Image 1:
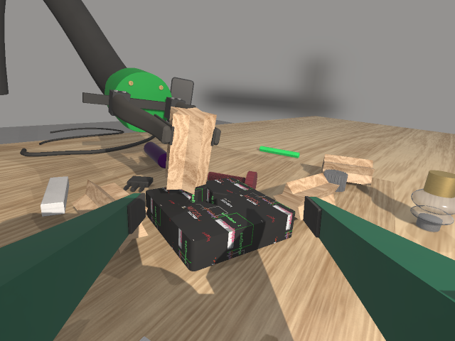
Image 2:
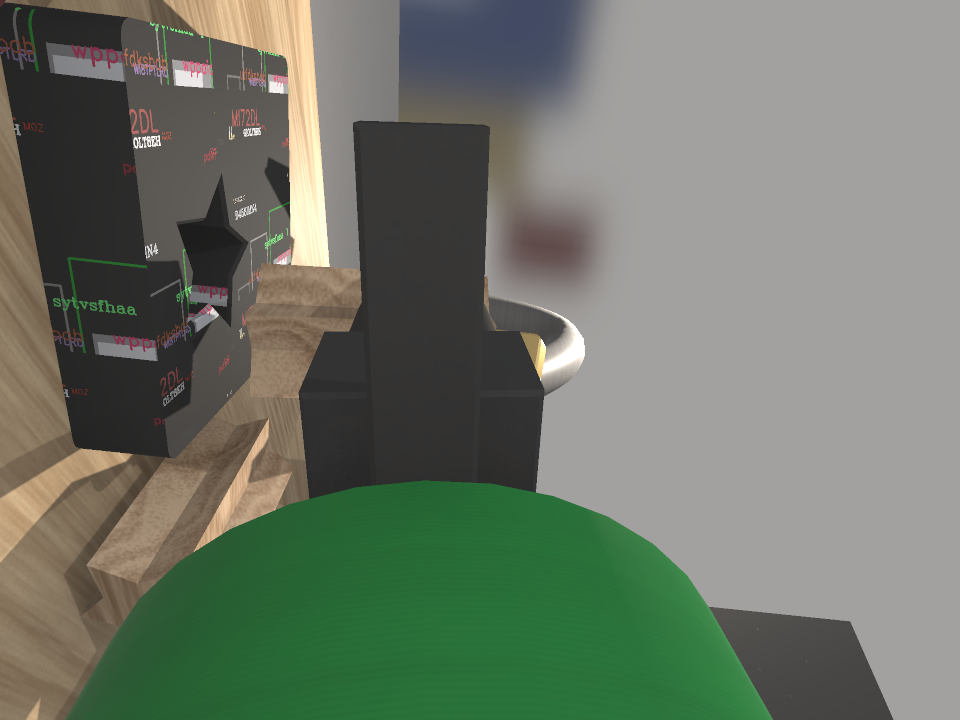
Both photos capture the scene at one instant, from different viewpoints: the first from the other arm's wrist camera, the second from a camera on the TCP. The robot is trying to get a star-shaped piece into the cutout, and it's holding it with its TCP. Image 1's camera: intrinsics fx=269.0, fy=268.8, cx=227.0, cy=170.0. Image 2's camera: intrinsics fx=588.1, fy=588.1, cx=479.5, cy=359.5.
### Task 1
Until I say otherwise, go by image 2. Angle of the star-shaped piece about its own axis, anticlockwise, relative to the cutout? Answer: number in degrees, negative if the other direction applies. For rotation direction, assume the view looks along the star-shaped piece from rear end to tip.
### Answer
0
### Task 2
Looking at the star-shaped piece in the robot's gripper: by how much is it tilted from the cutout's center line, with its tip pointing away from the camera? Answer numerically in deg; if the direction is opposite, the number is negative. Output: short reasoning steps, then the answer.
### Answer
If it were straight, the star-shaped piece would be seen about 71° from end-on
It's seen about 79° from end-on
Its rear end leans 79 - 71 = 8° further from the camera, so its tip points nearer to the camera
Answer: -8
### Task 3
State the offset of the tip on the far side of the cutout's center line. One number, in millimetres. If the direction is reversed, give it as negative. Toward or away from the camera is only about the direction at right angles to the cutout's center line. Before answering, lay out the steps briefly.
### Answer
Image 2: tip at x=260, y=334, cutout at x=215, y=260
Image 1: tip at x=184, y=183, cutout at x=204, y=195
Let g be the gap along the axis, d the offset away from image 2's camera, and s the offset downward in image 2
s ≈ 19.0 mm
In image 2 it looks 12.6 mm out along the axis: 0.92 g + 0.4 d - 0.02 s = 12.6
In image 1 it looks 9.8 mm out along the axis: 0.92 g - 0.38 d - 0.07 s = 9.8
Solving: g = 13.1 mm, d = 2.4 mm
Answer: 2.4
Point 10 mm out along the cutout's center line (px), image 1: x=204, y=185
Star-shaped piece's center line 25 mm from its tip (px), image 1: x=187, y=157
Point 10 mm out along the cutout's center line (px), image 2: x=251, y=264
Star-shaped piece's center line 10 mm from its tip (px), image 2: x=296, y=335
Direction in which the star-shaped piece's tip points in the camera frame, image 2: [-0.99, -0.04, -0.16]
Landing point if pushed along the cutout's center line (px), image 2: x=213, y=328
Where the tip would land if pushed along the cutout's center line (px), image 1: x=183, y=197
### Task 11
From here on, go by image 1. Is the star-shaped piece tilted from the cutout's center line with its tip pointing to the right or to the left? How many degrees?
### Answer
5° left
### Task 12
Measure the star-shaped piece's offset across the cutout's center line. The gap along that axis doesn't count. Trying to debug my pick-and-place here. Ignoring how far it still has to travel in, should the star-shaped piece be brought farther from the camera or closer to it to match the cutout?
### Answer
Farther
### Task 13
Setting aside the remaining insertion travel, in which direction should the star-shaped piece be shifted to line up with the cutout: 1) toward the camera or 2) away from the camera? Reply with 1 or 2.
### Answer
2
